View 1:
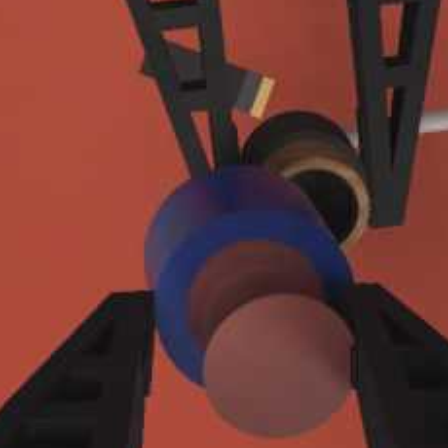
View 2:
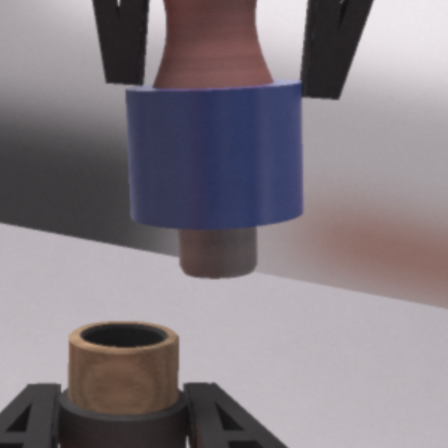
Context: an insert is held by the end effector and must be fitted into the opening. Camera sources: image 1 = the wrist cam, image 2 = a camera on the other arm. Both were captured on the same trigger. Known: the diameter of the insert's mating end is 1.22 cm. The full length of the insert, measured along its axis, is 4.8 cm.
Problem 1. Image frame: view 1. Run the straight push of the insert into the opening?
Not yet. Swing the insert's rear end 3.2° left, pivoting on its tip. Shift the insert 0.0138 m right and 0.0051 m farther from the camera. Then push it straight in.
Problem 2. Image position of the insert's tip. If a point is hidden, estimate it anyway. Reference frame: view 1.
(227, 232)
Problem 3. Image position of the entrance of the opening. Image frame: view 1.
(314, 211)
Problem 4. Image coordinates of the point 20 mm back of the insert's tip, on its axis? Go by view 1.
(246, 281)
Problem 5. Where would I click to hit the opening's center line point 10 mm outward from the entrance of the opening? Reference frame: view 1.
(323, 232)
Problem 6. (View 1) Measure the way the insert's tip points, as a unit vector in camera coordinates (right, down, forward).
[-0.14, -0.26, 0.96]
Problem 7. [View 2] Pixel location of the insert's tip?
(218, 270)
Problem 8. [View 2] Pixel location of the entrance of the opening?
(124, 334)
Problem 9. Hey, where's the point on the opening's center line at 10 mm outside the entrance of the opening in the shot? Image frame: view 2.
(124, 273)
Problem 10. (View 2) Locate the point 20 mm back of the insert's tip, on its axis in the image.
(214, 142)
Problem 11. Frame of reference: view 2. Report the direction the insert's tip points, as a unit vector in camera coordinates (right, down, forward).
[0.04, 0.98, 0.19]
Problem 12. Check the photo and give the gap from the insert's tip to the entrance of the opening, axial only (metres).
0.0111
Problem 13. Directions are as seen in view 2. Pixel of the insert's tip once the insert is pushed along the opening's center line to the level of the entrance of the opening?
(216, 339)
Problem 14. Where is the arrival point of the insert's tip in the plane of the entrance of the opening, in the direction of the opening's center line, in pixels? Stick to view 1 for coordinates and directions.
(222, 208)
